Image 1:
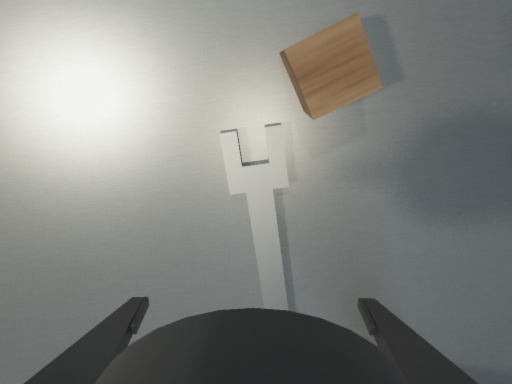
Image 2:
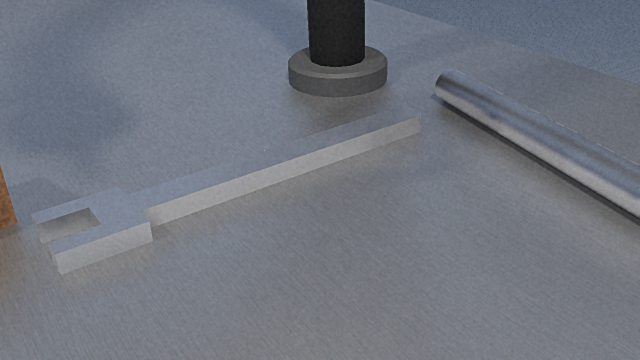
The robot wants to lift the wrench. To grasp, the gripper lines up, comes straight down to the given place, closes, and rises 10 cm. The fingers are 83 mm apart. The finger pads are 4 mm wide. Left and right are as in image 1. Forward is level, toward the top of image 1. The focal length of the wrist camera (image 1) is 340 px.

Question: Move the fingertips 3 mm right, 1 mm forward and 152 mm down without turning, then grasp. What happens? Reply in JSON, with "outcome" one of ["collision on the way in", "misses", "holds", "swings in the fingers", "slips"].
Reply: {"outcome": "misses"}

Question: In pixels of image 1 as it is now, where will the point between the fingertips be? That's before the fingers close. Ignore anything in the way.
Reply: (257, 180)

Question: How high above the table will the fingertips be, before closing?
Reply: 23 mm
